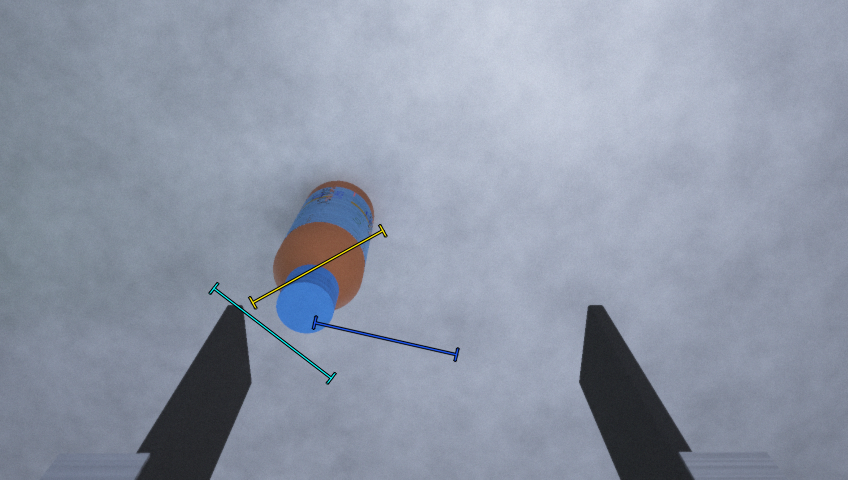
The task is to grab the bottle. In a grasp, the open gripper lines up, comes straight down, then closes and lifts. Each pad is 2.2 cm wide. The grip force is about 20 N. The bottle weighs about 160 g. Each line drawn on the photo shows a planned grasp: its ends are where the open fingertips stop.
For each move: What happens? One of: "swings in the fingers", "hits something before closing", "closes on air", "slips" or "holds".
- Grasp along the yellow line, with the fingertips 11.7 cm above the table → holds
